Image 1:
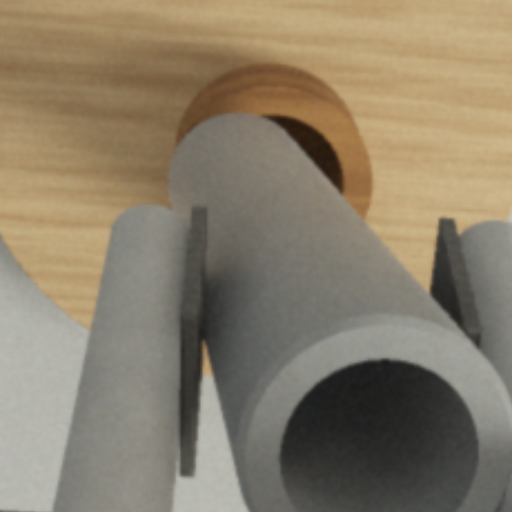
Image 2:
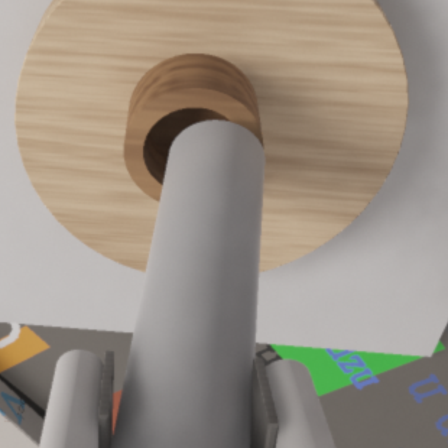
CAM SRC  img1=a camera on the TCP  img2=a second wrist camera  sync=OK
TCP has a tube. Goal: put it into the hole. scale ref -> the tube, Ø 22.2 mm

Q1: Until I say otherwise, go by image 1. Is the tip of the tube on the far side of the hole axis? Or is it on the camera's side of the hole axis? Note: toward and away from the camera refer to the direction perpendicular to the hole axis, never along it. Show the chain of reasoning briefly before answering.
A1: Image 1: leading end at (236, 181), hole at (271, 184)
Image 2: leading end at (216, 160), hole at (192, 152)
Let g be the gap along the axis, d the offset away from image 1's camera, and s the offset to the right in image 1
s ≈ -5.4 mm
In image 1 it looks -1.3 mm out along the axis: 0.3 g + 0.95 d + 0.04 s = -1.3
In image 2 it looks 2.0 mm out along the axis: 0.52 g - 0.85 d + 0.04 s = 2.0
Solving: g = 1.6 mm, d = -1.6 mm
=> Camera's side
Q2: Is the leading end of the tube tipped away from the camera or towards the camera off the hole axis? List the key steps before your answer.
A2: Leading end at (236, 181)
50 mm back along its center line: (283, 270)
If it were straight, that would be at (242, 306)
The difference has a component of 32.0 px towards the camera
At about 7.88 px/mm, that's 32.0 / 7.88 = 4.1 mm
Its back end leans asin(4.1 / 50) = 5° that way, so its leading end points away from the camera
=> Away
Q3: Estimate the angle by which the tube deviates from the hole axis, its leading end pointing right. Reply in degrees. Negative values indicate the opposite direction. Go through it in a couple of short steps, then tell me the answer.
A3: Leading end at (236, 181)
50 mm back along its center line: (283, 270)
If it were straight, that would be at (242, 306)
The difference has a component of 44.0 px right
At about 8.42 px/mm, that's 44.0 / 8.42 = 5.2 mm
Its back end leans asin(5.2 / 50) = 6° that way, so its leading end points left
=> -6
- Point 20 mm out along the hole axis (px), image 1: (276, 226)
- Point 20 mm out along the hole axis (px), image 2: (192, 201)
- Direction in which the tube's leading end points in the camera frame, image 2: [0.19, -0.72, 0.67]
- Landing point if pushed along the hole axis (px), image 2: (216, 156)
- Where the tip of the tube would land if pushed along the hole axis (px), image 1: (236, 178)
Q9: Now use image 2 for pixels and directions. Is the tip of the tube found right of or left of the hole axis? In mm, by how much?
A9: Right, 5.5 mm
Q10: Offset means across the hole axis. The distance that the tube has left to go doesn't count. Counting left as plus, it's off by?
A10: -5.5 mm
